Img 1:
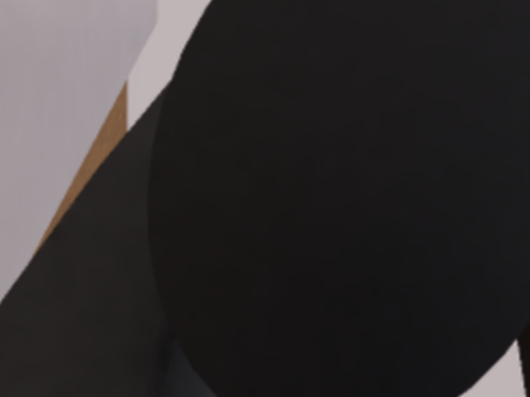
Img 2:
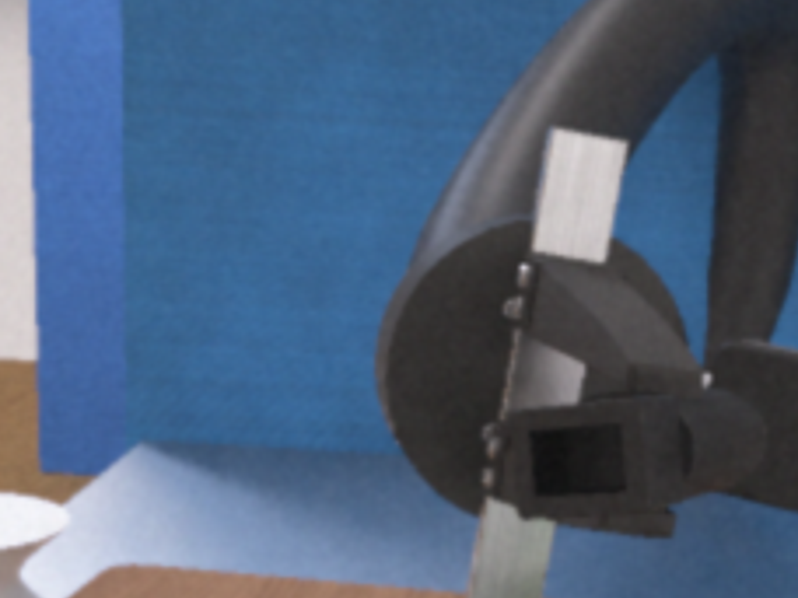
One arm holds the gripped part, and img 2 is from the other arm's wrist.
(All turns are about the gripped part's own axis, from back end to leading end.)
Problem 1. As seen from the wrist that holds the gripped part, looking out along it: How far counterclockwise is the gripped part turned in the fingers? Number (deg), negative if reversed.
-17
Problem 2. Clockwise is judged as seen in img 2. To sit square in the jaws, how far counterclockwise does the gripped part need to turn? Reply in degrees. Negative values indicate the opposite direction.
-17
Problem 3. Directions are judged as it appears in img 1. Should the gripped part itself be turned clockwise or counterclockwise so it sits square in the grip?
counterclockwise
